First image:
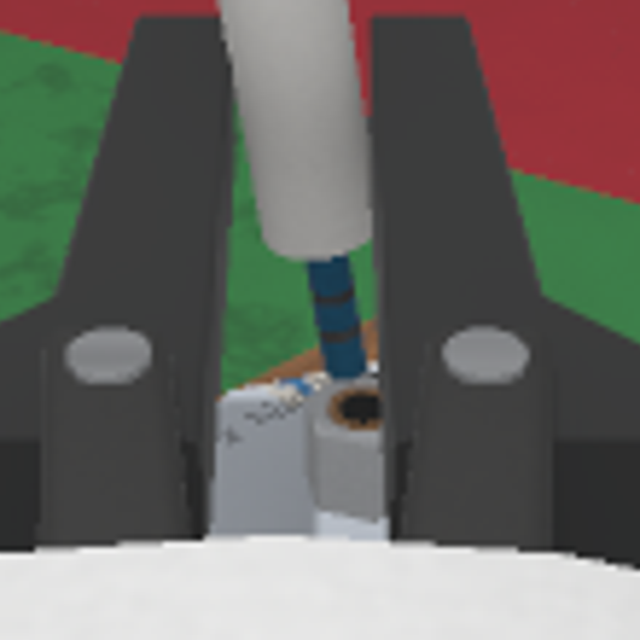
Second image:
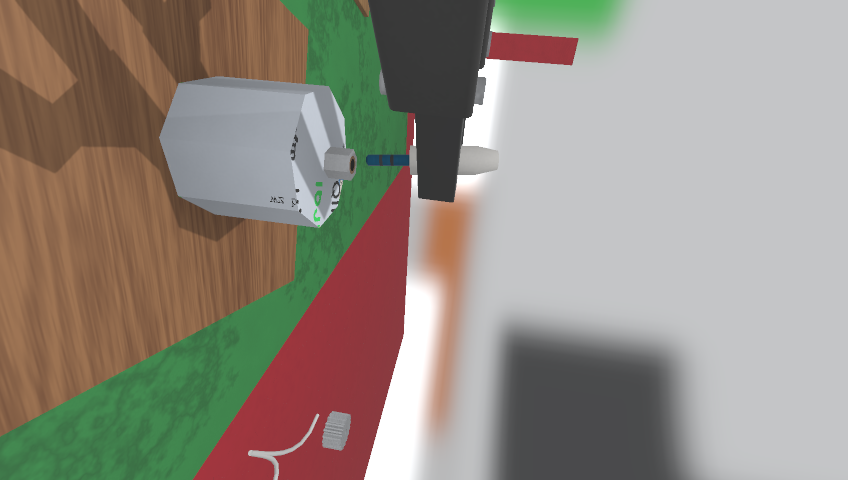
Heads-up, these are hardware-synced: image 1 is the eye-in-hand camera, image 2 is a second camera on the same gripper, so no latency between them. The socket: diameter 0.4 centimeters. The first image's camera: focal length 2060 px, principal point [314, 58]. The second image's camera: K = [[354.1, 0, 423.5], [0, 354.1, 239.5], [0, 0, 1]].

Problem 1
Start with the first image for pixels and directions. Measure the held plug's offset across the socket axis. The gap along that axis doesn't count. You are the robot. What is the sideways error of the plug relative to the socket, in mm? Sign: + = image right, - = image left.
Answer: -1.3 mm
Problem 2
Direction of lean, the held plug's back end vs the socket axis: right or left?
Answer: Left
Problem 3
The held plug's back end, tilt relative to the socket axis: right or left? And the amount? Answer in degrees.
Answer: Left, 8 deg
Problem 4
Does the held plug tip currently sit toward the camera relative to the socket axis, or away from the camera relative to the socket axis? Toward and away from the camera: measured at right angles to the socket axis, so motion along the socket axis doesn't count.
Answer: Toward
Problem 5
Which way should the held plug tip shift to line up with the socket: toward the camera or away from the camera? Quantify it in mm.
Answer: Away, 1.5 mm
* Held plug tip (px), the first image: [346, 372]
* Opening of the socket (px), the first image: [363, 408]
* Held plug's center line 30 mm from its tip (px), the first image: [289, 41]
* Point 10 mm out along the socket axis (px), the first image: [363, 306]
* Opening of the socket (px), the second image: [352, 164]
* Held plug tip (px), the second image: [366, 160]
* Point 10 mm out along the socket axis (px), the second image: [382, 168]
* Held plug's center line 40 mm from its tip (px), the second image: [492, 160]
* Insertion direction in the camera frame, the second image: [-0.99, -0.13, 0.09]
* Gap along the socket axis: 4.7 mm
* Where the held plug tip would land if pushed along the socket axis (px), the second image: [352, 158]
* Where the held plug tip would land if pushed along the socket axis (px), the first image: [346, 420]
